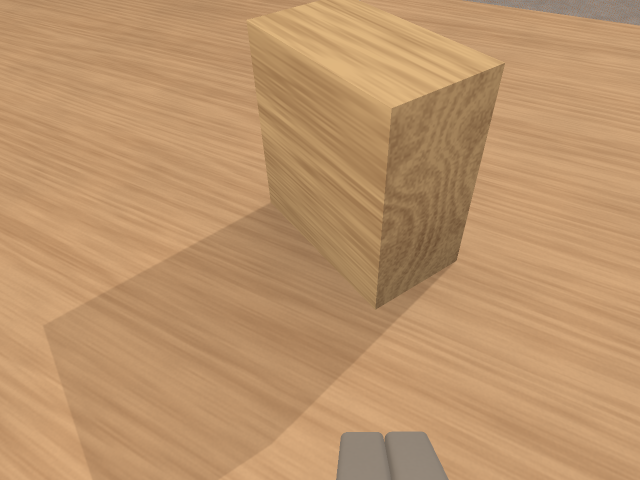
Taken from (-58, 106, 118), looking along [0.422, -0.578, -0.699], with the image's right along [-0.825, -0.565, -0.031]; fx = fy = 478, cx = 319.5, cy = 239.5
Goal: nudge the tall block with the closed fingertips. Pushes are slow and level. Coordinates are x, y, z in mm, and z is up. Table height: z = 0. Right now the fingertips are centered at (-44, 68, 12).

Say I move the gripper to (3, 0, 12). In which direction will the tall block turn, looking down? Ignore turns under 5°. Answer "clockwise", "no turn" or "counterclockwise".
counterclockwise

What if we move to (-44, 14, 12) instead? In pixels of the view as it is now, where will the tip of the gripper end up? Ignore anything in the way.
(479, 299)

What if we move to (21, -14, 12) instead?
(337, 173)
